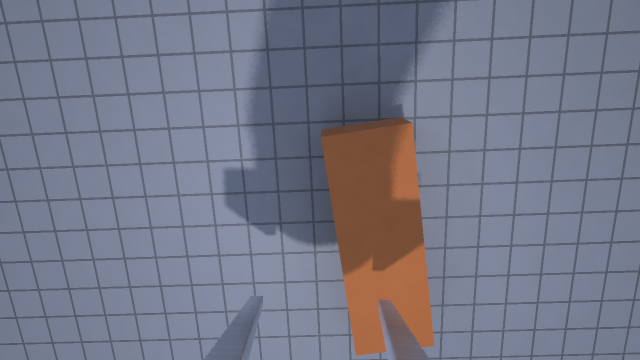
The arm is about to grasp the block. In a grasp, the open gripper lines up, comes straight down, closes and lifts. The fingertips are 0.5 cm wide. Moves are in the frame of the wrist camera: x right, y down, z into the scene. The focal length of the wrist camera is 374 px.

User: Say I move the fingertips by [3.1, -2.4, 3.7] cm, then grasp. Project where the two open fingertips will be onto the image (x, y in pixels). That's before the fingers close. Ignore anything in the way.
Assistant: [328, 235] and [423, 238]

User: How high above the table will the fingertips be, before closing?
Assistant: 1.1 cm

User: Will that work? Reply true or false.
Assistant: true
